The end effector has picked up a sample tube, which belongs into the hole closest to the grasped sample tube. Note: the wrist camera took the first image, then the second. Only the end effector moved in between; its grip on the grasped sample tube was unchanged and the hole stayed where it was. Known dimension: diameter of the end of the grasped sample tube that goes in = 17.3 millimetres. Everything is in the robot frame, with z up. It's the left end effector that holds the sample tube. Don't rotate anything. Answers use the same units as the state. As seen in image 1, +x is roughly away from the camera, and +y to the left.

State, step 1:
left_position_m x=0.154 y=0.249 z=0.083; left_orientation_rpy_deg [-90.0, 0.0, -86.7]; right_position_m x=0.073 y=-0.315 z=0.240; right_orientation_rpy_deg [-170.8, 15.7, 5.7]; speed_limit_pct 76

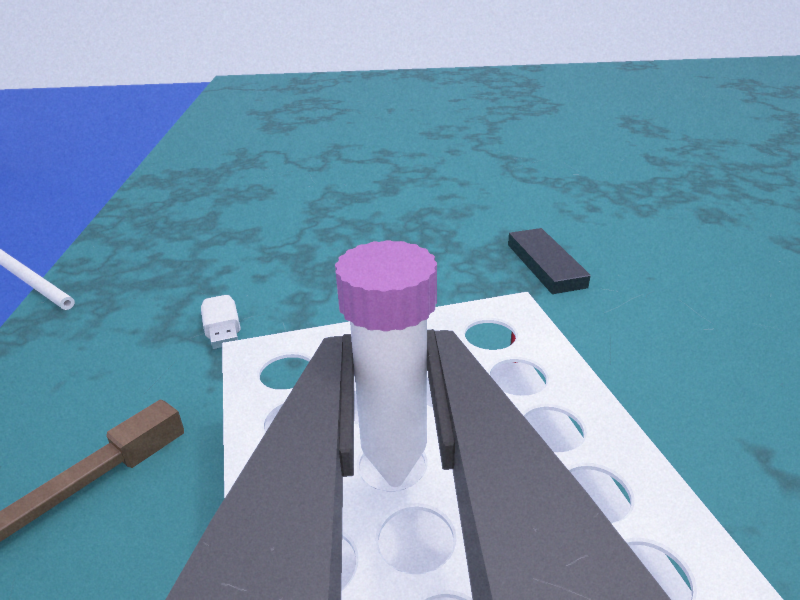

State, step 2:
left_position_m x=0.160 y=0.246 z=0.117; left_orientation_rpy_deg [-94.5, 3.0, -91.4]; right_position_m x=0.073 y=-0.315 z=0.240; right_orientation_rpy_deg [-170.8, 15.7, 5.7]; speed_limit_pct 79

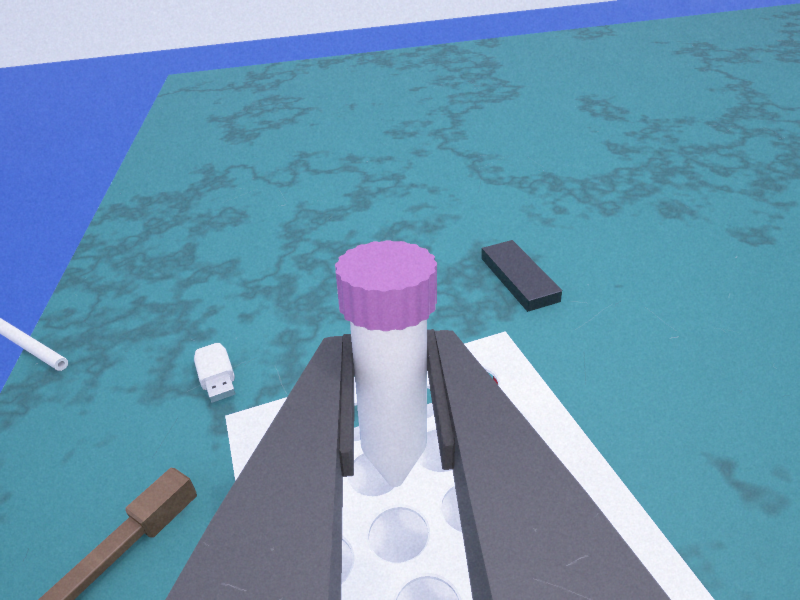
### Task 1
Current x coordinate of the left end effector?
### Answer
0.160 m
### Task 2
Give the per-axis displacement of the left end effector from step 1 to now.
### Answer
x=0.006 y=-0.003 z=0.034
